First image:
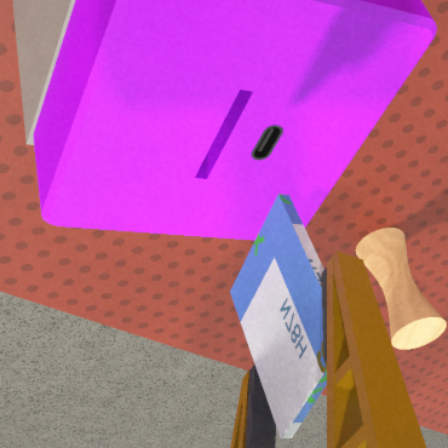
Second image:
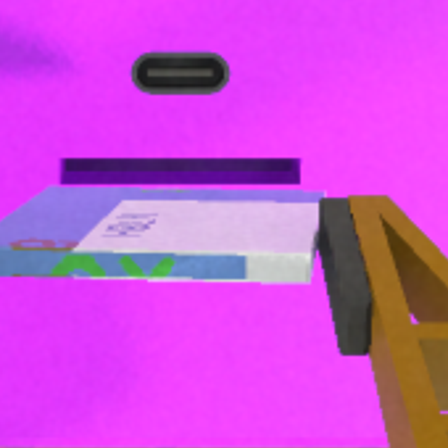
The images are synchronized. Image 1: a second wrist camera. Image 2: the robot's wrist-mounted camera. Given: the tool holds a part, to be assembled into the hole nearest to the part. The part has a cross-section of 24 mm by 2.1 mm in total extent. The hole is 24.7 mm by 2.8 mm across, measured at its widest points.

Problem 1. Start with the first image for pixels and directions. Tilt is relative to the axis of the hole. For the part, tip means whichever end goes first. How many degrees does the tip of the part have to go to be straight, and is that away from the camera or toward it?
6.8°, toward the camera

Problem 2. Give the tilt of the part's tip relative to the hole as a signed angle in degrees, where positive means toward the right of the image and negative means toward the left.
-3.3°

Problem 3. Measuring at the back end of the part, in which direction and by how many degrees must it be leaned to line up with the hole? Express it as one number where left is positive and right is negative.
+3.3°

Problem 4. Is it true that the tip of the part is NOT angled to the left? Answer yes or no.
no
